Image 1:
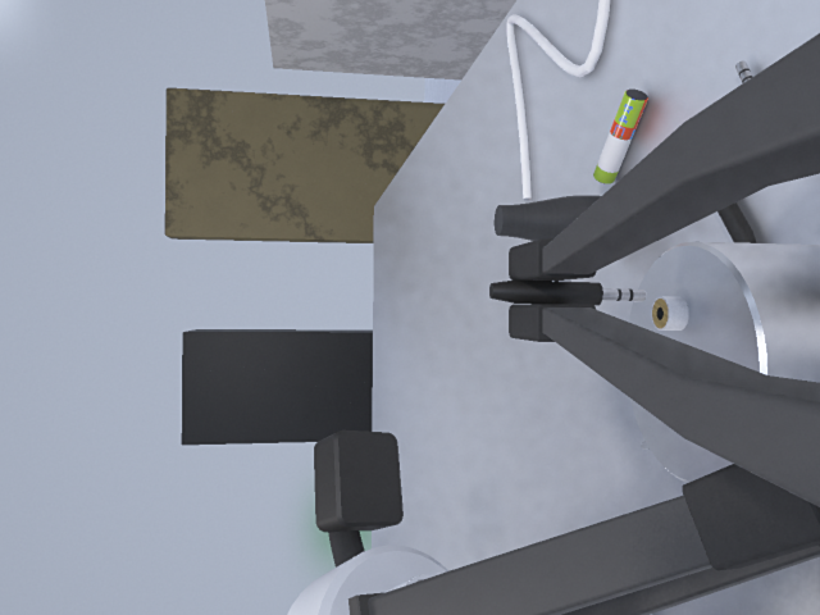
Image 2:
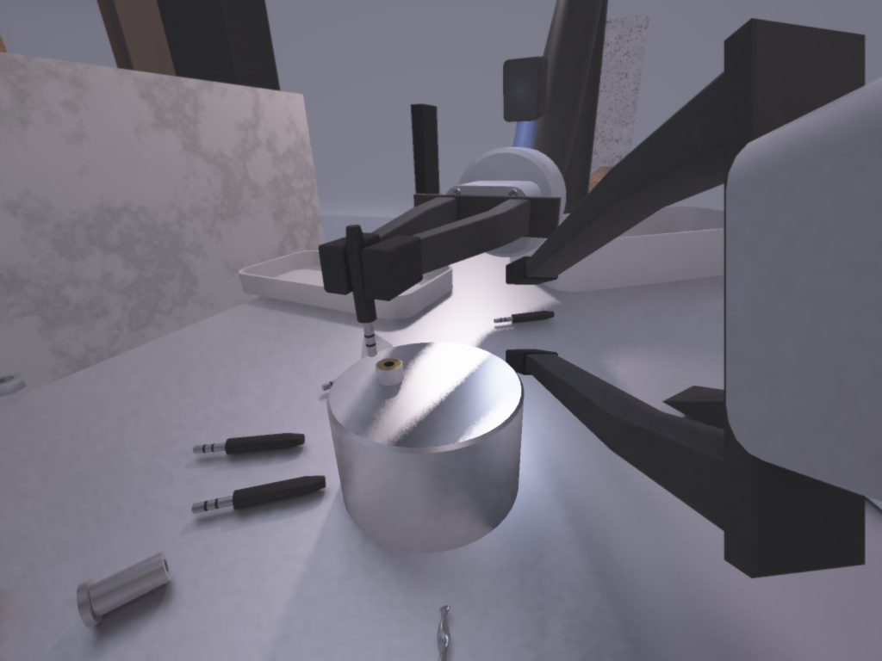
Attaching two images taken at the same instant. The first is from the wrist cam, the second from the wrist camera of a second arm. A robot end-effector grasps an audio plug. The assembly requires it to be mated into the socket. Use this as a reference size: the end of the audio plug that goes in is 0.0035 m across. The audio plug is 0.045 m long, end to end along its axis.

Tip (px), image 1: (644, 295)
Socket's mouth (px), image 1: (660, 313)
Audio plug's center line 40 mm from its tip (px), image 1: (509, 291)
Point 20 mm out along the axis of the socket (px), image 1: (594, 313)
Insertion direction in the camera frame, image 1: [0.99, 0.01, 0.16]
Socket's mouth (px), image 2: (389, 364)
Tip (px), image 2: (372, 355)
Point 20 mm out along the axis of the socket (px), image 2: (383, 312)
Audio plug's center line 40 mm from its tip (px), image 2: (355, 243)
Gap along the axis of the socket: 3.7 mm
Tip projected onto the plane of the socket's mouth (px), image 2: (373, 364)
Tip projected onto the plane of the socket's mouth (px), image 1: (656, 295)
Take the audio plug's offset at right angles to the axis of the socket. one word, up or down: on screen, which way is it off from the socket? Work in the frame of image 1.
up
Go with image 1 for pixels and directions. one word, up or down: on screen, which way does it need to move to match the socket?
down
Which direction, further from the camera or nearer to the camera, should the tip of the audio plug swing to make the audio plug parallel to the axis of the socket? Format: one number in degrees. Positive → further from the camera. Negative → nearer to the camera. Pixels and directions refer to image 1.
1.3
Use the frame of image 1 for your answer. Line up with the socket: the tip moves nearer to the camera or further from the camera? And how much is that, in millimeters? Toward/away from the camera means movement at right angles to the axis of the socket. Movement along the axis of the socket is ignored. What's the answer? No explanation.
Nearer, 2.2 mm
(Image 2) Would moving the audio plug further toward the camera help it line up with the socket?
Yes
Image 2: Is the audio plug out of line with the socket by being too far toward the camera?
No
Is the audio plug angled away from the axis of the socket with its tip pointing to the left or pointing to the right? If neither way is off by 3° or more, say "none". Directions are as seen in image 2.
none
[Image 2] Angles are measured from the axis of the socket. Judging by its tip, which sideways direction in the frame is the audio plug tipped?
Right
